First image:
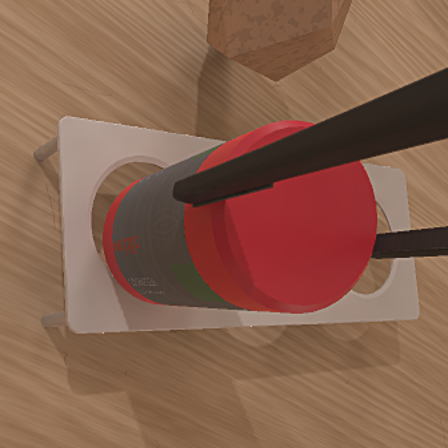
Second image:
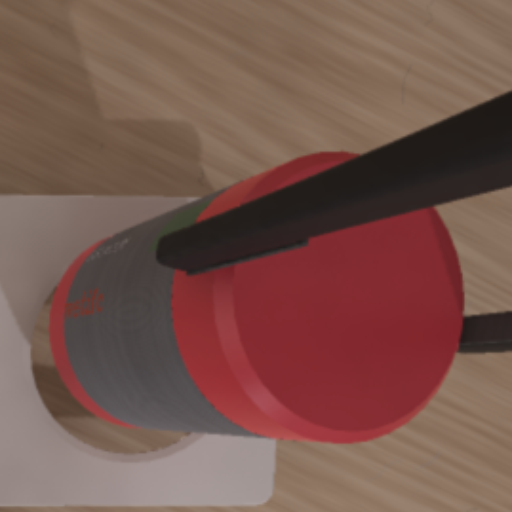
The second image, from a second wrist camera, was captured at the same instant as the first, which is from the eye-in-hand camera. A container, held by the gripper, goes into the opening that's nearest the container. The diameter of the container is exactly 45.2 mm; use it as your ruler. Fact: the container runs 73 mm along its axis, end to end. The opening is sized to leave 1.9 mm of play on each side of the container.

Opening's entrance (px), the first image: (150, 227)
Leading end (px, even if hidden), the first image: (161, 240)
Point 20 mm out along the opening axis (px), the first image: (188, 215)
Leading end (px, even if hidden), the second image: (137, 330)
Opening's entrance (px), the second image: (133, 353)
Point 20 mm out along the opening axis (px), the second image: (154, 358)
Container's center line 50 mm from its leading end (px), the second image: (263, 310)
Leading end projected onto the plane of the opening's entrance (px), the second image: (132, 330)
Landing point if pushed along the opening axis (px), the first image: (152, 242)

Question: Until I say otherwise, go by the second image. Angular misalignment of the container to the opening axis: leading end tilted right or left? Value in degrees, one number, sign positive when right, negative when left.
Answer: -13

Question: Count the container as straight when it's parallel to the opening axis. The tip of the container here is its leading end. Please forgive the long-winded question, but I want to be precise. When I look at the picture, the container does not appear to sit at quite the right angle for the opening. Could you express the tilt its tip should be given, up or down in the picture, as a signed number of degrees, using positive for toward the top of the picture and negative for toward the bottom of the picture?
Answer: +6°

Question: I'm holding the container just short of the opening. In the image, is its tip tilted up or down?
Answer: Down

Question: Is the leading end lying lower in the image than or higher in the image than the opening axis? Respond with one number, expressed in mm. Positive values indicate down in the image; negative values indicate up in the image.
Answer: -5.6

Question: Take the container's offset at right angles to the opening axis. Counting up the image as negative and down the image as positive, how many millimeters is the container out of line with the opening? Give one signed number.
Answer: -5.6 mm

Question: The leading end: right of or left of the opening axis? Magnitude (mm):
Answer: Left, 0.3 mm
